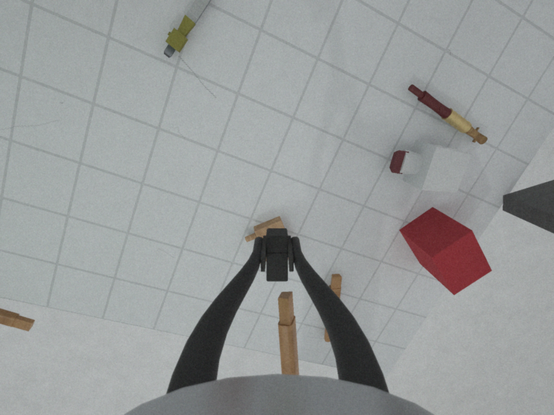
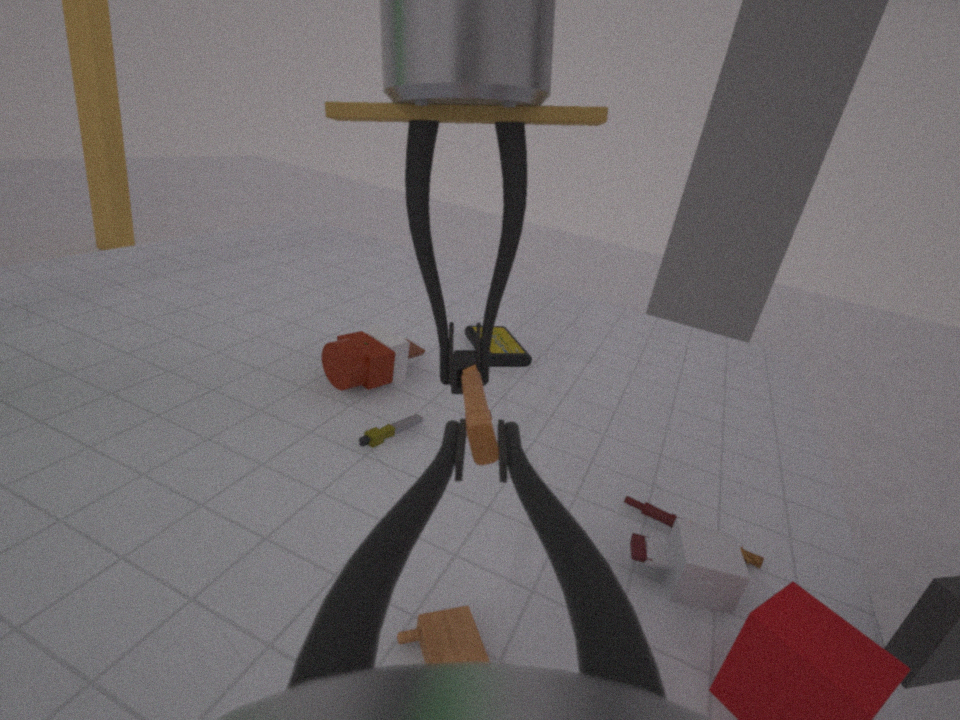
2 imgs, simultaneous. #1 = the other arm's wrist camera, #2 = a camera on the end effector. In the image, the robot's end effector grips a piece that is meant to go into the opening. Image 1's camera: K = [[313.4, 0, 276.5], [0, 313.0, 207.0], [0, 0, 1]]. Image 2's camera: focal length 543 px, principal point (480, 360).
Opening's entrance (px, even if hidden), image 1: (277, 275)
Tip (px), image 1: (285, 294)
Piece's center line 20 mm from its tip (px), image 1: (287, 330)
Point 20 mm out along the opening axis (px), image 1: (277, 310)
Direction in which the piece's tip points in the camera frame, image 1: [-0.07, -0.99, -0.13]
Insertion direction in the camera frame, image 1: [0.00, -0.98, -0.18]
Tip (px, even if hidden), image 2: (471, 377)
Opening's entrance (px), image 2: (463, 378)
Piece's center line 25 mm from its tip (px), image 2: (474, 391)
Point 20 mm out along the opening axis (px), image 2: (461, 392)
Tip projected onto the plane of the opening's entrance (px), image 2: (472, 371)
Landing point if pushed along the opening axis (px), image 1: (285, 278)

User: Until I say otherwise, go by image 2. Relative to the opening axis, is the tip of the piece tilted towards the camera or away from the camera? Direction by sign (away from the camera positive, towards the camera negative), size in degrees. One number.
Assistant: +4

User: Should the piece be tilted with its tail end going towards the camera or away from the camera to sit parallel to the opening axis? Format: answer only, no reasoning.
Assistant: Away

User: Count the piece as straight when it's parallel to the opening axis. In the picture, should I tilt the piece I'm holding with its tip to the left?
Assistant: No

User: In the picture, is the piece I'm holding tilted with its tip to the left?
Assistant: Yes

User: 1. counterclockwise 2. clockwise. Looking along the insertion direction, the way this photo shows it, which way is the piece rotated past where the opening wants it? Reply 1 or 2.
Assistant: 1

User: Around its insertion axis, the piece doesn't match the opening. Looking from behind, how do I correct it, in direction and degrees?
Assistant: Clockwise by 14°

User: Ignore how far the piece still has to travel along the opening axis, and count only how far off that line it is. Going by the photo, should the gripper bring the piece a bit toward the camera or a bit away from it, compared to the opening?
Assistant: A bit away from the camera, 3.9 mm.

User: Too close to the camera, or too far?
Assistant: Too close.

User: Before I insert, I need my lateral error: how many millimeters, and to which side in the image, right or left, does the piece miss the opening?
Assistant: 3.7 mm, right

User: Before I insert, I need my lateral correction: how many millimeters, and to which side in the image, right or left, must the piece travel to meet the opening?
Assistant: 3.7 mm, left

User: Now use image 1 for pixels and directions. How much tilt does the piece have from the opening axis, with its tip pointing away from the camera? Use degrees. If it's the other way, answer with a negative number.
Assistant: +3

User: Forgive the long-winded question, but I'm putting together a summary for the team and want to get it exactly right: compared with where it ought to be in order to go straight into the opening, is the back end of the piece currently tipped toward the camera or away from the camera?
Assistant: Toward

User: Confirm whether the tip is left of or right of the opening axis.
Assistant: Right

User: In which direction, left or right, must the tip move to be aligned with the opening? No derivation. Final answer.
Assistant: Left
